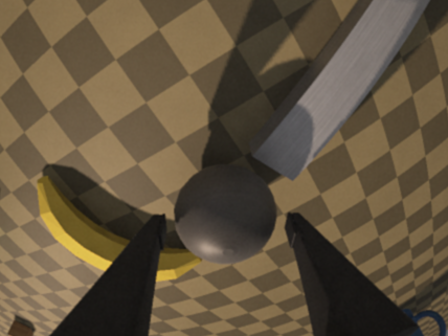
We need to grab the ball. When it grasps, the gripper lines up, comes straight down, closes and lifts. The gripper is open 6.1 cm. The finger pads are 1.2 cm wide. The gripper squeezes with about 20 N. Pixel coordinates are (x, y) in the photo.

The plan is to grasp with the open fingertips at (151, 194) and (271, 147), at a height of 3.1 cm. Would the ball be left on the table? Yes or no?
Yes
